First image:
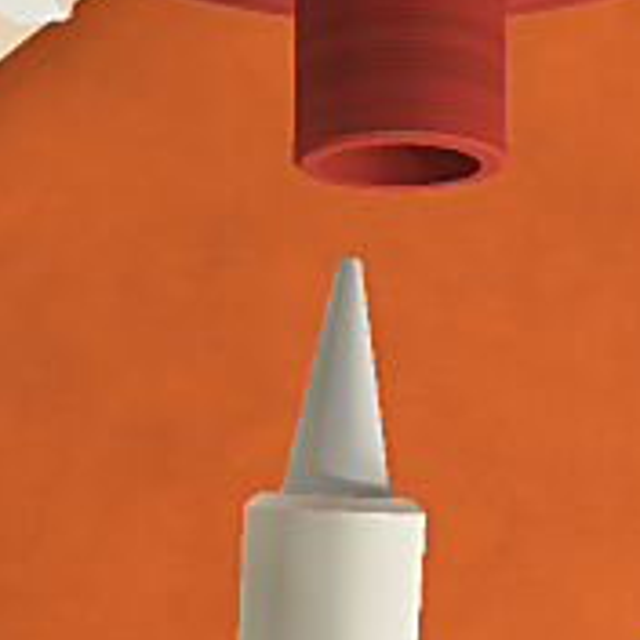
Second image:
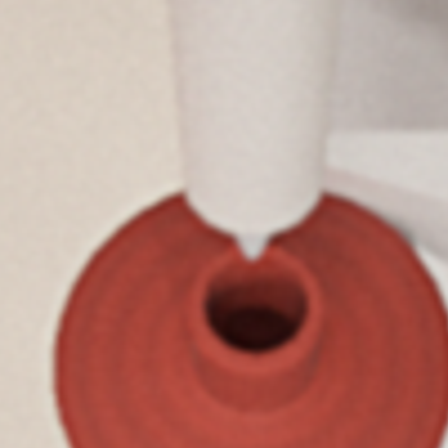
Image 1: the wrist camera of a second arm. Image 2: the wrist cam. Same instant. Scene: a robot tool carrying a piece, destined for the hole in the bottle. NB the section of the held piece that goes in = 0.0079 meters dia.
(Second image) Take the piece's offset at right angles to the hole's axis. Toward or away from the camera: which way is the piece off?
Away from the camera
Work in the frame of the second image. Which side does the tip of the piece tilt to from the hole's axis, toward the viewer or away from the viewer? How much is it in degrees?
3.6° toward
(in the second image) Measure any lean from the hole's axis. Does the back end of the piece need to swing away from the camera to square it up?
No
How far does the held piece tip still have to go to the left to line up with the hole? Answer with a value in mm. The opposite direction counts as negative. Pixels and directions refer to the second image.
0
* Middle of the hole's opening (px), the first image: [399, 166]
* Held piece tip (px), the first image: [349, 260]
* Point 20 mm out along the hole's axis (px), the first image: [399, 434]
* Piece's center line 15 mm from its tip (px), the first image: [337, 461]
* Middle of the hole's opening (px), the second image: [255, 305]
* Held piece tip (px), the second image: [252, 250]
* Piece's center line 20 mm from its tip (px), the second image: [253, 164]
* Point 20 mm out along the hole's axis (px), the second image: [256, 240]
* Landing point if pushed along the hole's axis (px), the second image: [252, 272]
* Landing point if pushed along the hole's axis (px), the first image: [349, 171]
